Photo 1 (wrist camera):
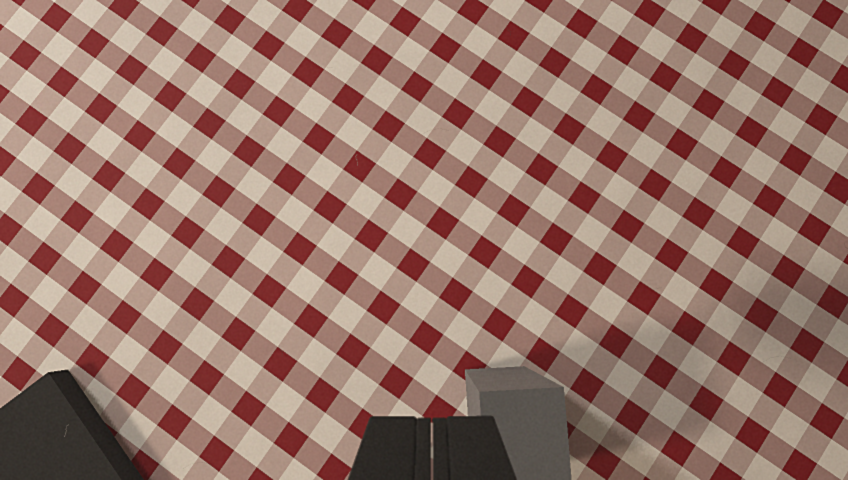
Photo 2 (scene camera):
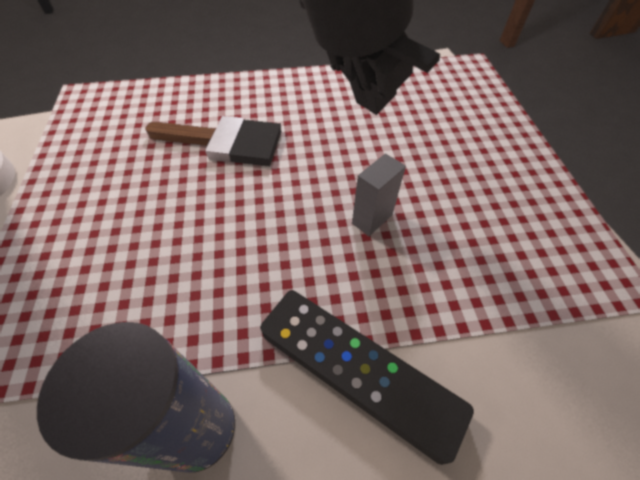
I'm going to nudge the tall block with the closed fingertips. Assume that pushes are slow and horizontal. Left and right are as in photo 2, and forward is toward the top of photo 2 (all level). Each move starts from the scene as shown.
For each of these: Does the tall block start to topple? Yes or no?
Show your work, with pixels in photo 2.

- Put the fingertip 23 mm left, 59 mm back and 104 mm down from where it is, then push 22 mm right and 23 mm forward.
Center of mass: (376, 196)
Path: (340, 238) to (363, 218)
The push is 16 mm up, and the edge of the base is 19 mm past the center of mass.
Tipping takes table friction over about 1.2, and most tables have less.
Answer: No

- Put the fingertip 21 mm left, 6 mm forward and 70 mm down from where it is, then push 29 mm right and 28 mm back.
Center of mass: (376, 196)
Path: (342, 161) to (376, 183)
The push is 49 mm up, and the edge of the base is 11 mm past the center of mass.
Tipping takes table friction over about 0.2, and most tables have more.
Answer: Yes

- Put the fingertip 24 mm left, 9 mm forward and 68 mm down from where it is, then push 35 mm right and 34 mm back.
Center of mass: (376, 196)
Path: (339, 157) to (380, 184)
The push is 51 mm up, and the edge of the base is 11 mm past the center of mass.
Tipping takes table friction over about 0.2, and most tables have more.
Answer: Yes

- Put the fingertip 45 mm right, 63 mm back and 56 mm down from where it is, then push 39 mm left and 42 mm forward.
Center of mass: (376, 196)
Path: (429, 208) to (376, 170)
The push is 63 mm up, and the edge of the base is 11 mm past the center of mass.
Tipping takes table friction over about 0.2, and most tables have more.
Answer: Yes

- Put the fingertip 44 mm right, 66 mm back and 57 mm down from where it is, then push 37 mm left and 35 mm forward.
Center of mass: (376, 196)
Path: (428, 212) to (378, 180)
The push is 63 mm up, and the edge of the base is 12 mm past the center of mass.
Tipping takes table friction over about 0.2, and most tables have more.
Answer: Yes
